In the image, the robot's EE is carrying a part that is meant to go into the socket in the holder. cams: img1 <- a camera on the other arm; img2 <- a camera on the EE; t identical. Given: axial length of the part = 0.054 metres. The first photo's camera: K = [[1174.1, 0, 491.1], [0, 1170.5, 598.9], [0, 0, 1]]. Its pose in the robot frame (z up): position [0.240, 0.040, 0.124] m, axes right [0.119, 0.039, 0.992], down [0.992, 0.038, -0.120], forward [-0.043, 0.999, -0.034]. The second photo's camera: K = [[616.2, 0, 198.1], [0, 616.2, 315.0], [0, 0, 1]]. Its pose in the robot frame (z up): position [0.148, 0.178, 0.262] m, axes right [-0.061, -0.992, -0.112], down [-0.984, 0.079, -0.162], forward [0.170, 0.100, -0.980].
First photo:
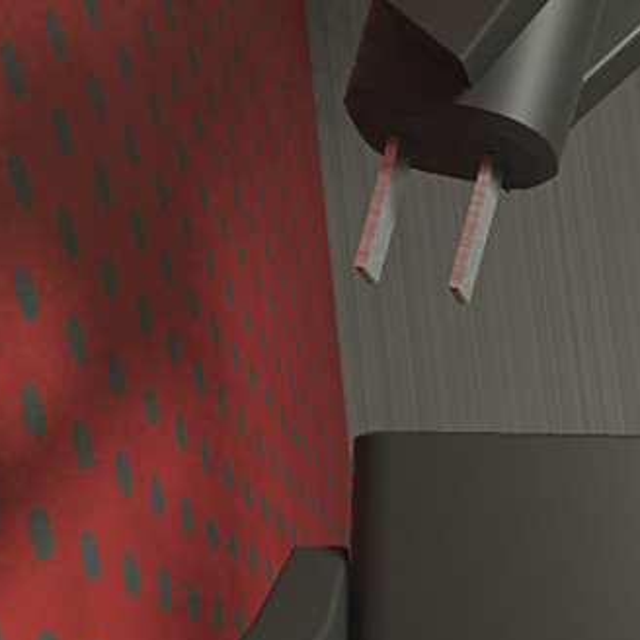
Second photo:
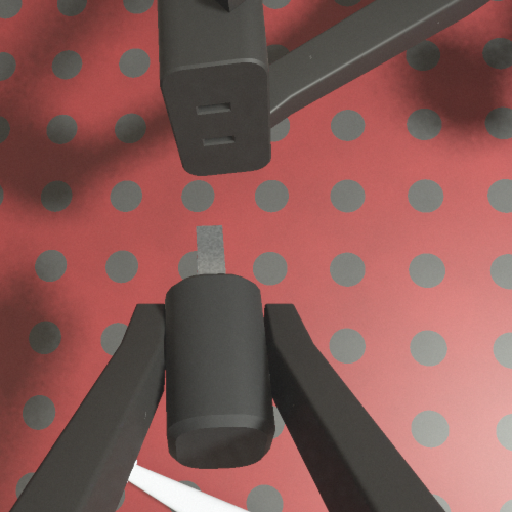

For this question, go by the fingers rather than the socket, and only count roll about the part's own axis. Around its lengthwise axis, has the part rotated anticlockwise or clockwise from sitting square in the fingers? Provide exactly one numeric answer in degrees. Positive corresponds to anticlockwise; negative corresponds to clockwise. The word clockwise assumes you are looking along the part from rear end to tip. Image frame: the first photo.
+1
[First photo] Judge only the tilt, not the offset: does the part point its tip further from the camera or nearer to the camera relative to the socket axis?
Further
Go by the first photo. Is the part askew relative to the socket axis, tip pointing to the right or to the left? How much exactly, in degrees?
Left, 14 degrees
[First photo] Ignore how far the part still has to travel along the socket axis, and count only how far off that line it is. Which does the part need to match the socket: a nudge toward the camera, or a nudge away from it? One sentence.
It needs a nudge toward the camera.
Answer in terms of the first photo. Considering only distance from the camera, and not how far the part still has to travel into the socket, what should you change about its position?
Move it closer to the camera
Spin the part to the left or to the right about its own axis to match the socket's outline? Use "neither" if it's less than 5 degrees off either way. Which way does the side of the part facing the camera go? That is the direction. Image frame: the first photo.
Right
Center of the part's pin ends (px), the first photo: (411, 287)
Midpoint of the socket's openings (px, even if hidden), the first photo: (542, 450)
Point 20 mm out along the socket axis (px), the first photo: (545, 291)
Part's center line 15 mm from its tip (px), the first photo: (441, 175)
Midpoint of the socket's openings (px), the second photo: (216, 125)
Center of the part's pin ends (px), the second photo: (208, 243)
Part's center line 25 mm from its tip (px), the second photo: (213, 329)
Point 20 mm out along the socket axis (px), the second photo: (221, 202)
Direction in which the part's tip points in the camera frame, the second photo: [-0.04, -0.85, 0.53]
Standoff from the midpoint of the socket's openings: 21.7 mm
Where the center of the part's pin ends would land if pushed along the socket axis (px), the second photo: (204, 166)
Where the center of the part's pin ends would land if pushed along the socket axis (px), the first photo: (407, 454)
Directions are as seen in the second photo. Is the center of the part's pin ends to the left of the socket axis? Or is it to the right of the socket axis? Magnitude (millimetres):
Left, 3.5 mm
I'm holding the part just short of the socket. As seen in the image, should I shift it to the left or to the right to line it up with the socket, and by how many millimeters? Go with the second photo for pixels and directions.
To the right, 3.5 mm
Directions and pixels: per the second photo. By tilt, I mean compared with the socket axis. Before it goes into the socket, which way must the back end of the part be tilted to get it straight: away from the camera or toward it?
The back end must be tilted 14° away from the camera.
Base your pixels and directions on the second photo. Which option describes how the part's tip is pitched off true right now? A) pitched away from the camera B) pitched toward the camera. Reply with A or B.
A
